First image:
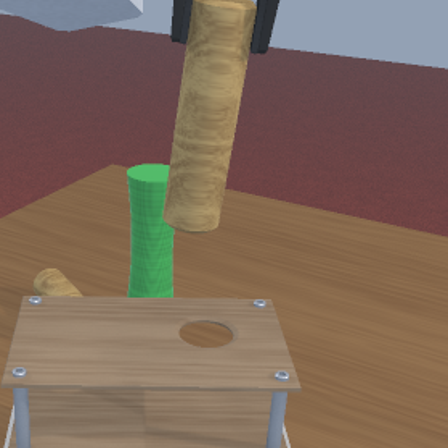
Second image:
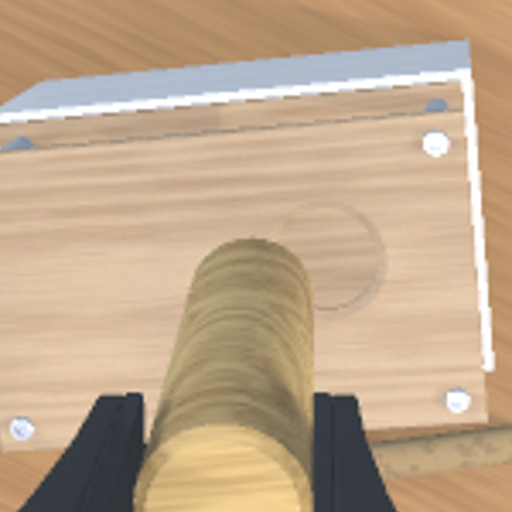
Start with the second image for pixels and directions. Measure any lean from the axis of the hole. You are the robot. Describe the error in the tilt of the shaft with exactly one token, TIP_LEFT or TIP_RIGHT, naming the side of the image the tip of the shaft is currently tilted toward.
TIP_LEFT

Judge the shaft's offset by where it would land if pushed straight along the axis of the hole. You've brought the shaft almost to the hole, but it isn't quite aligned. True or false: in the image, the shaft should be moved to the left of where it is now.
False

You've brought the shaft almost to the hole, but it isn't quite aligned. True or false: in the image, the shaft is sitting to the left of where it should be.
True

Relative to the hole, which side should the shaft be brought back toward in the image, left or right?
Right

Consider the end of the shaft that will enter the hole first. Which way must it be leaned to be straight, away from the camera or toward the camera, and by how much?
Toward the camera, 2°

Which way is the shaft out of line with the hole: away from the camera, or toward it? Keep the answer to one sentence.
It is out of line toward the camera.
